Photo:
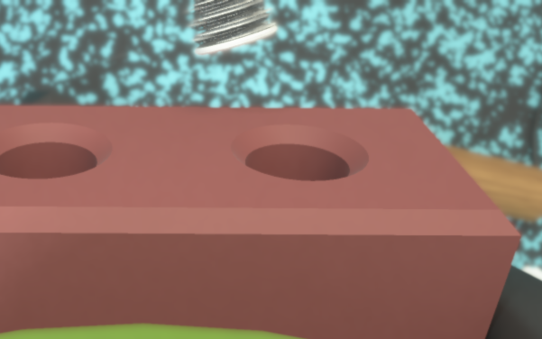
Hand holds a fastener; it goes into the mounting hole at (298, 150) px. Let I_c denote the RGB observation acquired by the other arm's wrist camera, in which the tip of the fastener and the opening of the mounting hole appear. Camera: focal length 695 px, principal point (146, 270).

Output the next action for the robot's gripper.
Swing the fastener's back end 18.7 deg to the right and 9.3 deg toward the viewer, pivoting on its tip. Move the fastener 9.7 mm to the right and 11.3 mm toward the viewer. Then slide it straight in.
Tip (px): (236, 43)
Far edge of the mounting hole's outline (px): (298, 130)
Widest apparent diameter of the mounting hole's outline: 106 px
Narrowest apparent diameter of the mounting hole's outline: 42 px
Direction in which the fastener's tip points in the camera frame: [0.28, 0.89, 0.35]
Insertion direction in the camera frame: [-0.01, 0.83, 0.56]
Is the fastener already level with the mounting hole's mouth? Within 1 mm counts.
No
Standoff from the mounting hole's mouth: 9.9 mm
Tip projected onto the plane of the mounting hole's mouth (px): (230, 113)
